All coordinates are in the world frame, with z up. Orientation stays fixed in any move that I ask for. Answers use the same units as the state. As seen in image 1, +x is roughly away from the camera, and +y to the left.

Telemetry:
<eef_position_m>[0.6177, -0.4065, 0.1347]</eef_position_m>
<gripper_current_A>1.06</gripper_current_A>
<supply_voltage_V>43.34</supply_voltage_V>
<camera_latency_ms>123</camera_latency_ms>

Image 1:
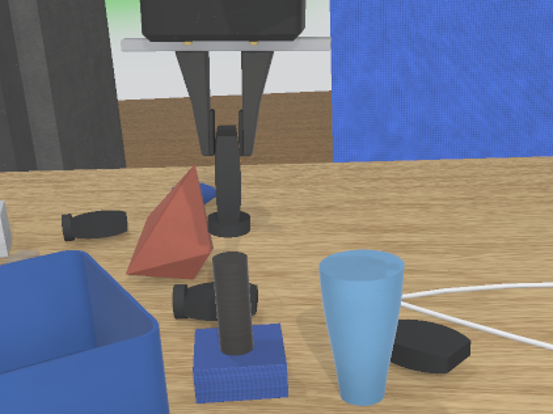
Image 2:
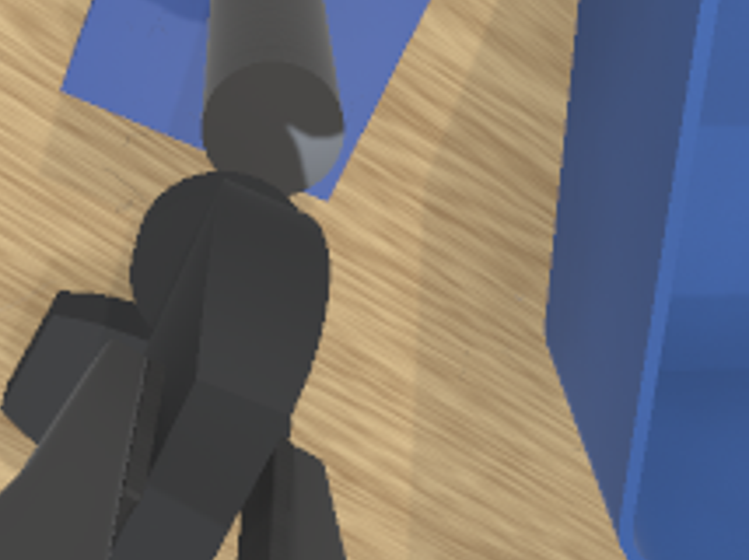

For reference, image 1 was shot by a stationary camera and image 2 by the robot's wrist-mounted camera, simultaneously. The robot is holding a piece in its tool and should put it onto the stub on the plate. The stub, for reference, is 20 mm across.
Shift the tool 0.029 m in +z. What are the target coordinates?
[0.6177, -0.4065, 0.1637]
